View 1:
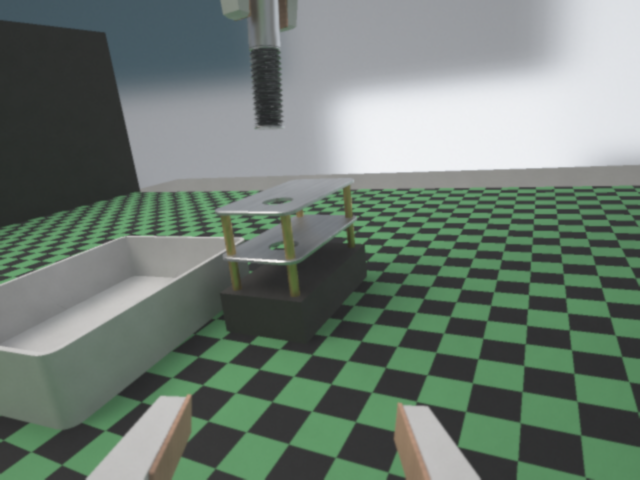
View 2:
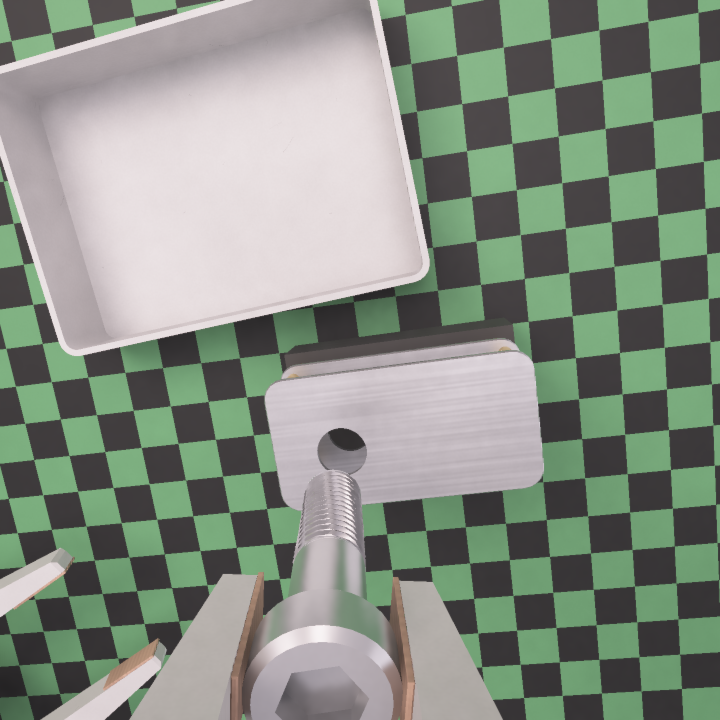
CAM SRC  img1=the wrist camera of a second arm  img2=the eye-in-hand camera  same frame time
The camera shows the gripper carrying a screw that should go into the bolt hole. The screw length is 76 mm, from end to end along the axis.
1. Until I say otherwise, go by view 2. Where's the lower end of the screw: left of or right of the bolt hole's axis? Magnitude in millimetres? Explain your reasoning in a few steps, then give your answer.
Tip at [332, 495], bolt hole at [342, 452]
Gap along the axis ≈ 37.3 mm
Pushed straight in, it lands at [347, 449]
Its miss has a component of 4.3 px right
Scale that way ≈ 2.95 px/mm
Offset = 4.3 / 2.95 = 1.5 mm
Answer: right, 1.5 mm

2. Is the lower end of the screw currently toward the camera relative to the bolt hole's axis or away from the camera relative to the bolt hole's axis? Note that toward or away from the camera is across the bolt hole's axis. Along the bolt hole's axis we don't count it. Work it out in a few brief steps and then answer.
View 2: tip at [332, 495], bolt hole at [342, 452]
View 1: tip at [269, 128], bolt hole at [277, 201]
Let g be the gap along the axis, d the offset away from view 2's camera, and s the offset to the right in view 2
s ≈ 1.5 mm
In view 2 it looks 12.0 mm out along the axis: 0.36 g + 0.93 d - 0.01 s = 12.0
In view 1 it looks 37.0 mm out along the axis: 0.98 g - 0.16 d + 0.1 s = 37.0
Solving: g = 37.4 mm, d = -1.5 mm
Answer: toward

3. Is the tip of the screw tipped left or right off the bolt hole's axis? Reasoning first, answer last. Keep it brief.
Tip at [332, 495]
50 mm back along its center line: [327, 603]
If it were straight, that would be at [298, 602]
The difference has a component of 27.5 px right
At about 5.18 px/mm, that's 27.5 / 5.18 = 5.3 mm
Its rear end leans asin(5.3 / 50) = 6° that way, so its tip points left
Answer: left
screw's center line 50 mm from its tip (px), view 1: [263, 23]
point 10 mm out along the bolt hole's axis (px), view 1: [275, 182]
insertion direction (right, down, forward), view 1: [0.10, 0.95, 0.29]
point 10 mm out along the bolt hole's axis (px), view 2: [338, 462]
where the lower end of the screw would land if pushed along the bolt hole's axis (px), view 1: [278, 200]
